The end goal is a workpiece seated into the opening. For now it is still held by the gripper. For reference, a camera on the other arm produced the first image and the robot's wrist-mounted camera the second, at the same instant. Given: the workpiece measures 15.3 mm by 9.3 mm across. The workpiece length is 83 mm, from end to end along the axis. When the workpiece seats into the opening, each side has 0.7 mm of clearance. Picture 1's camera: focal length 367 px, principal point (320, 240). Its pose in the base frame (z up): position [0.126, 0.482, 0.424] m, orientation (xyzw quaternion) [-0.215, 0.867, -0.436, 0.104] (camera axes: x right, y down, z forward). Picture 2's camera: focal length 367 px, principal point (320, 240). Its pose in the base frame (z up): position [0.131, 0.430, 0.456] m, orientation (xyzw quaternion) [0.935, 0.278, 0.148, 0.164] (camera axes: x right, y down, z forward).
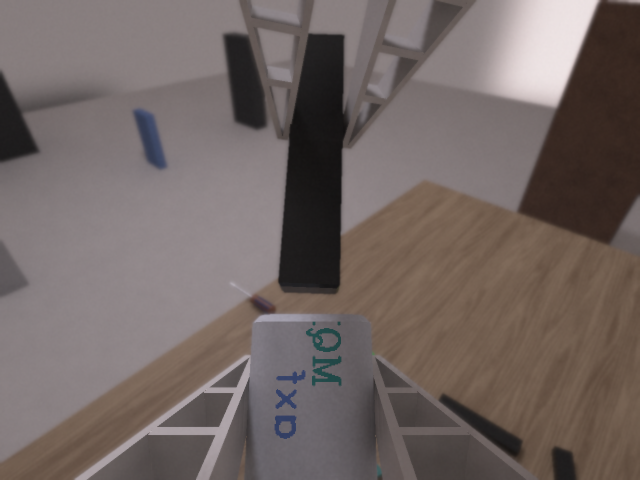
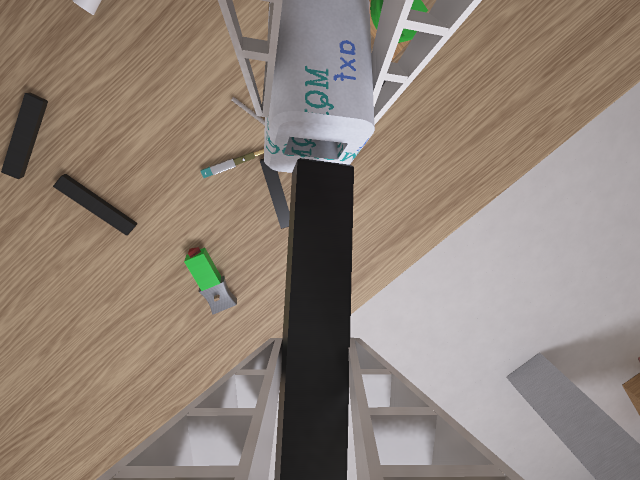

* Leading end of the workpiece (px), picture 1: (309, 290)
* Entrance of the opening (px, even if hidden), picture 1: (314, 319)
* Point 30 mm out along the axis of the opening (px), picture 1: (314, 212)
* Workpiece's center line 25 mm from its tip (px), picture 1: (313, 202)
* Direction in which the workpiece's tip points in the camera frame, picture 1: [-0.04, 0.94, -0.34]
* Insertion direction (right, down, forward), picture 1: [0.00, 0.95, -0.30]
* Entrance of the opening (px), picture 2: (315, 148)
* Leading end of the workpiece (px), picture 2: (322, 166)
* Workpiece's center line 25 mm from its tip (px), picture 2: (318, 256)
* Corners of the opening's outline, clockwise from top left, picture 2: (289, 136), (348, 143), (337, 159), (283, 154)
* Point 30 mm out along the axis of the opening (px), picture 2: (315, 251)
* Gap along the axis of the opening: 7.0 mm
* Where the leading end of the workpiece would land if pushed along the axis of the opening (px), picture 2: (322, 143)
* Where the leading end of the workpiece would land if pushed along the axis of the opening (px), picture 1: (309, 318)

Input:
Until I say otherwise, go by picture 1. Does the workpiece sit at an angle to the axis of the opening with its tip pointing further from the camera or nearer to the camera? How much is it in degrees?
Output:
2 degrees nearer

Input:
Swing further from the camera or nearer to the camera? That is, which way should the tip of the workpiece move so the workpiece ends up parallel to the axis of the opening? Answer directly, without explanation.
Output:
Further

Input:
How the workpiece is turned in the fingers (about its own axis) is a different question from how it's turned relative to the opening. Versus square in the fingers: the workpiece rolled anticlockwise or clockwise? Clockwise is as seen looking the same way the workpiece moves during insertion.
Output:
Clockwise

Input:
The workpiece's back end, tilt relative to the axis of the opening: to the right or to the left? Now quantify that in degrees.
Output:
2 degrees right

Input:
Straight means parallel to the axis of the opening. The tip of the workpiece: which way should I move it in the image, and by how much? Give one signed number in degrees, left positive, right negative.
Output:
-2°

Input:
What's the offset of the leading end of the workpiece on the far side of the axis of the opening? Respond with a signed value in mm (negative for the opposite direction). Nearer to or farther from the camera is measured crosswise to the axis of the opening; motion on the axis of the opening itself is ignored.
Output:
-3.5

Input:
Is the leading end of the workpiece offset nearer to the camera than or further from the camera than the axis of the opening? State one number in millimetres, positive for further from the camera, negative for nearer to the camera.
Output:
-3.5

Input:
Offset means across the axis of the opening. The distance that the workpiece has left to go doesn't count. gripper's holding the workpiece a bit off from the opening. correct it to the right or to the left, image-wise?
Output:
to the right

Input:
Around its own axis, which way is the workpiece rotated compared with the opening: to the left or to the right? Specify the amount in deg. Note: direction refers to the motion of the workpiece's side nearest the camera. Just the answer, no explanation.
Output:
0 degrees

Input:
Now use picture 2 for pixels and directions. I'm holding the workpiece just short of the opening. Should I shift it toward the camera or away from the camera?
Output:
I should shift it away from the camera.

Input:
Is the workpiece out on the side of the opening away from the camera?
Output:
No

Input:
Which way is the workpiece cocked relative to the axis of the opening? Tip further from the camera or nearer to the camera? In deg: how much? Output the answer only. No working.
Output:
2 degrees nearer

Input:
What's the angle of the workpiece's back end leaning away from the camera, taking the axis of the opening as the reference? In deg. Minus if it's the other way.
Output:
2
